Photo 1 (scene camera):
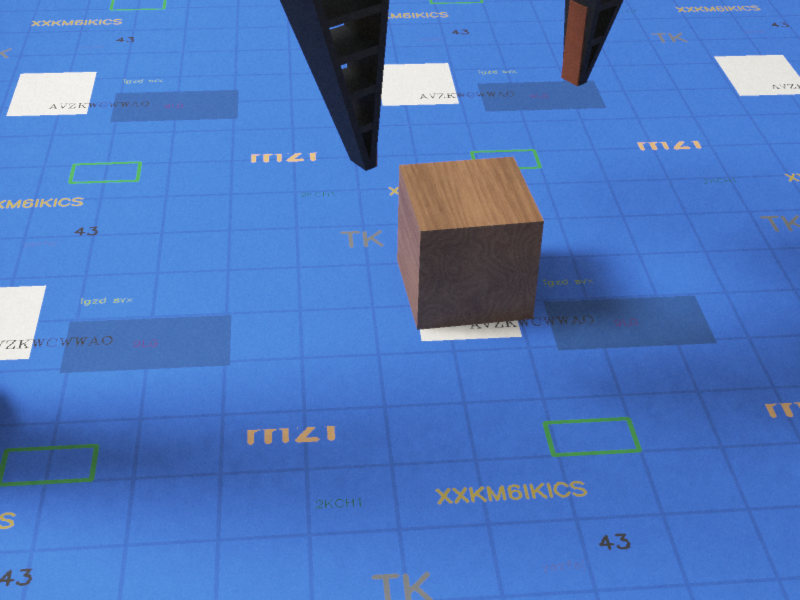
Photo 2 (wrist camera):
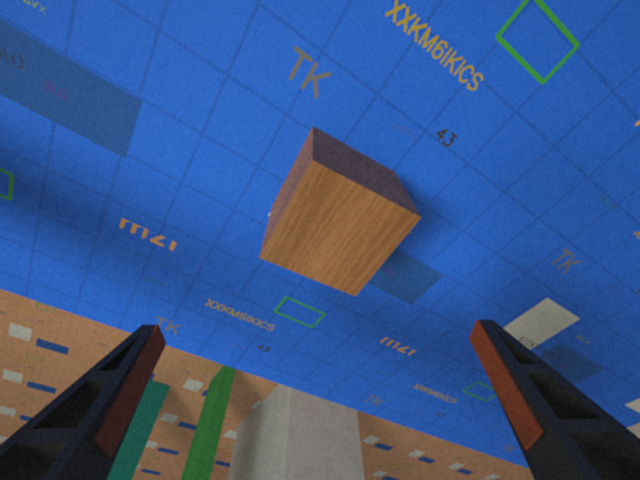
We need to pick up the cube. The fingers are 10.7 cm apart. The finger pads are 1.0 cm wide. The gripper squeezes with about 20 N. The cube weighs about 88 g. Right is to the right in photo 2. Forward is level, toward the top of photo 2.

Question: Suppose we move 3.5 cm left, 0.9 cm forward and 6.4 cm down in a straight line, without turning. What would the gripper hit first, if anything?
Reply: The cube
